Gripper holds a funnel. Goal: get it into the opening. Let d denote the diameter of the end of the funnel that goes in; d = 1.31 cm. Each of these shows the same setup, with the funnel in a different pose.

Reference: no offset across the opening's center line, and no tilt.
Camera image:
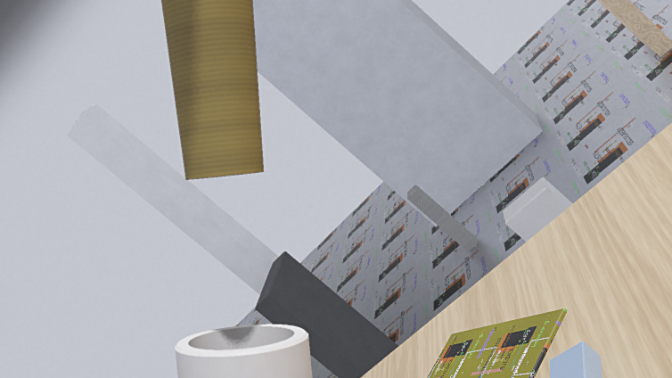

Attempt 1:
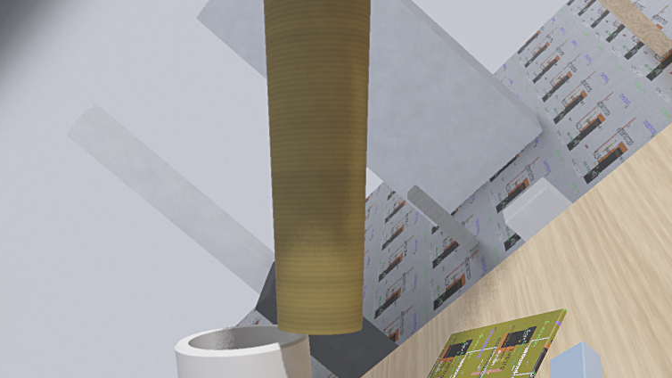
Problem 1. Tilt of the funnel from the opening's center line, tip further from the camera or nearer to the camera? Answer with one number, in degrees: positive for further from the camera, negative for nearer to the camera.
-2
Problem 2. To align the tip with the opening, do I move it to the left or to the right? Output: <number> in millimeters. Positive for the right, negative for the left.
-10
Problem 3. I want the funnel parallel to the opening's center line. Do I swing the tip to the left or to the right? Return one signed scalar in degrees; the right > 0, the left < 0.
5
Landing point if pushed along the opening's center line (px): (321, 342)

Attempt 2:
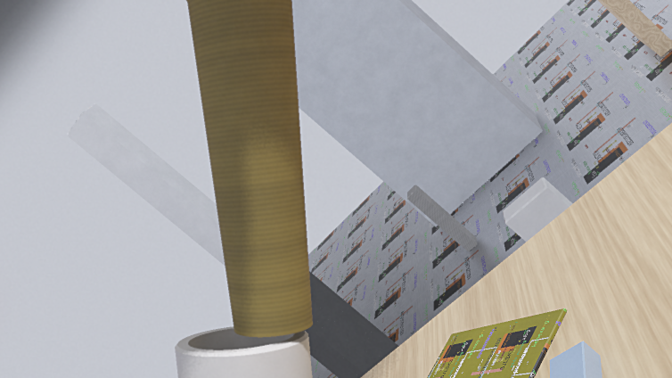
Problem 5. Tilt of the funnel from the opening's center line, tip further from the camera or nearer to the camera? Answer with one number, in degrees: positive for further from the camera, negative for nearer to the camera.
3
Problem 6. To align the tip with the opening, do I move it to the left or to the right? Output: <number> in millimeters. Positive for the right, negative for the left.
-4
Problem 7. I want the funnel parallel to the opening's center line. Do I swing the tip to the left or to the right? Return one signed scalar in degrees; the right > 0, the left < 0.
0
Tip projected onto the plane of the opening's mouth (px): (274, 336)

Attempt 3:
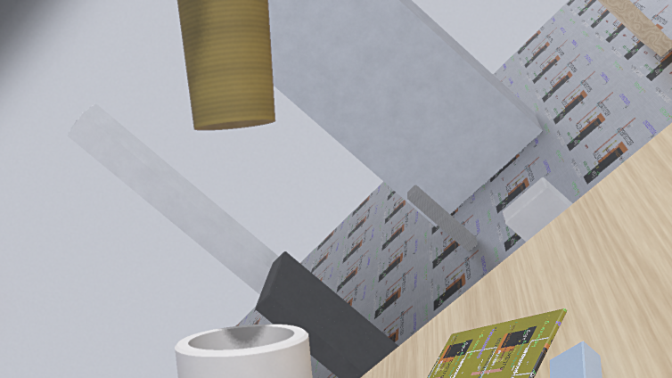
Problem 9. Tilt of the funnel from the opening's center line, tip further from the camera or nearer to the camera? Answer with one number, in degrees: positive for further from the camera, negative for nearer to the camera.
-1
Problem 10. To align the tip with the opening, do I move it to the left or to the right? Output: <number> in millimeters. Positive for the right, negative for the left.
-2
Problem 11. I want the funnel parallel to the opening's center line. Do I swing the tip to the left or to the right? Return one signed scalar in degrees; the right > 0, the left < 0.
0
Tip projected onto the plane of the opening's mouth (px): (256, 341)

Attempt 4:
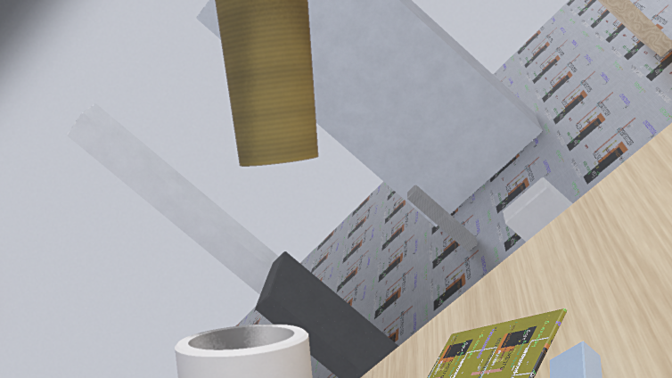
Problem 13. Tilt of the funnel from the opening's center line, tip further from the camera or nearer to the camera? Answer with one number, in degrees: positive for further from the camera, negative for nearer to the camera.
5
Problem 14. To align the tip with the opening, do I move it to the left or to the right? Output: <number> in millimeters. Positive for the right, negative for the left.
-7
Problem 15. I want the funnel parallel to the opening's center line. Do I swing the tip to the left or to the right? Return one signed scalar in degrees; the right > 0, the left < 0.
-1
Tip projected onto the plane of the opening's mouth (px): (295, 332)

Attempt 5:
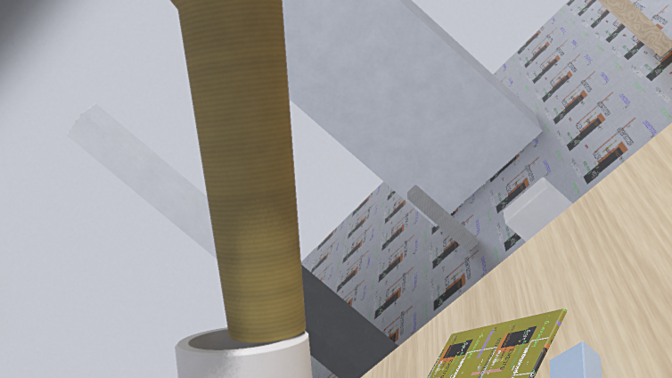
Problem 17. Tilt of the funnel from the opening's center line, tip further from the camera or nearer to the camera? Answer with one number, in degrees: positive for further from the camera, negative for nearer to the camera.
5
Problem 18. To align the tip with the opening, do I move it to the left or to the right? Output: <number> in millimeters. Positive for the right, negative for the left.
-4
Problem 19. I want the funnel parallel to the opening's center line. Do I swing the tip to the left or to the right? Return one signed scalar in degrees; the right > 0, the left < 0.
-1
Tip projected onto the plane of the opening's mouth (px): (267, 335)

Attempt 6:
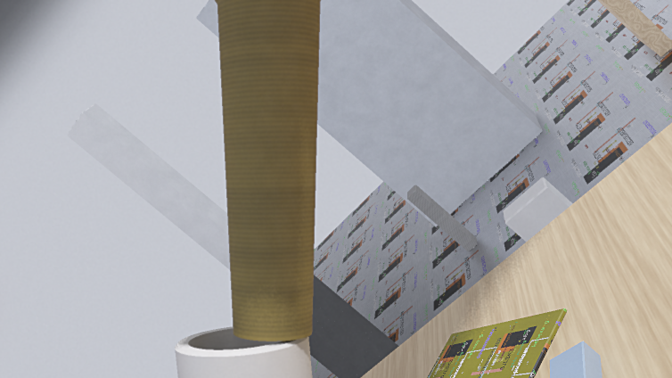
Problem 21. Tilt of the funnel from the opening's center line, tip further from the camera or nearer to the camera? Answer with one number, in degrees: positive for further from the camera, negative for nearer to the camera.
1
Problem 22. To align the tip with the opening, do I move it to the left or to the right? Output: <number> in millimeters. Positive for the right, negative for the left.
-4
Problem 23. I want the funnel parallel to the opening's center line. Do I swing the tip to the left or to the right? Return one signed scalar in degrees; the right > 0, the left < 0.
5
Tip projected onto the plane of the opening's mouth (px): (272, 337)

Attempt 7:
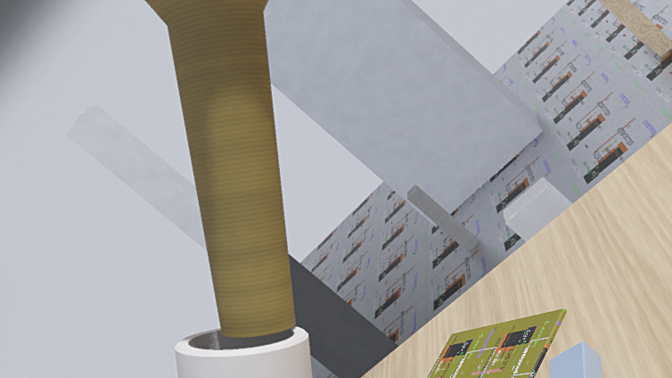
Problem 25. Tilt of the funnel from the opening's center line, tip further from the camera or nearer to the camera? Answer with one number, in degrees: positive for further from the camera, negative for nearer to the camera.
0
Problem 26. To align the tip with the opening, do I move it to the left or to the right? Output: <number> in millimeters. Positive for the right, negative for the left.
-3
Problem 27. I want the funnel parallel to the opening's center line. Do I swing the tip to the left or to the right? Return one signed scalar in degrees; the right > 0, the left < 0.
-2
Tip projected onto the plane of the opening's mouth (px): (258, 330)
